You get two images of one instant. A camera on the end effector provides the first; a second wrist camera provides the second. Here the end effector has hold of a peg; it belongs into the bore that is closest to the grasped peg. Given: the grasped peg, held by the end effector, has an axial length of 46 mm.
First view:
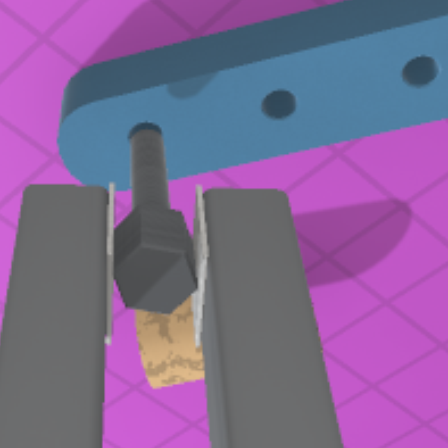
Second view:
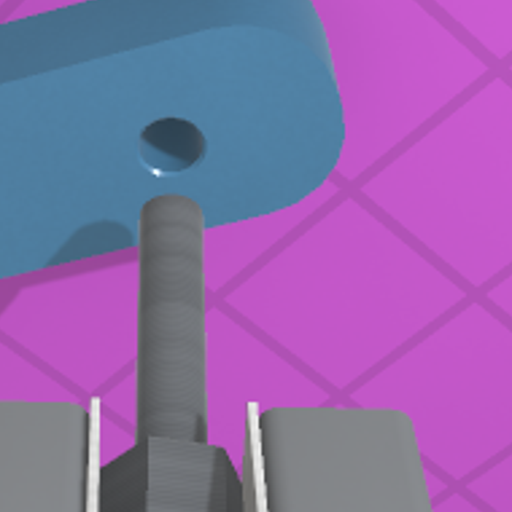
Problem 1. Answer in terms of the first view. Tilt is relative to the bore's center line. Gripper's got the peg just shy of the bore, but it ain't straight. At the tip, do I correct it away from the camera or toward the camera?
Toward
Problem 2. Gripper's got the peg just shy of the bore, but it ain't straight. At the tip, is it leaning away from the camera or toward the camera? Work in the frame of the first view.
Away
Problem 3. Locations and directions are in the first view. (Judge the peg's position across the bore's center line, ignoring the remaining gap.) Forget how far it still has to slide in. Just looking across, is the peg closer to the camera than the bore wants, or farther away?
closer
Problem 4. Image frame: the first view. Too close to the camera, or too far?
Too close.
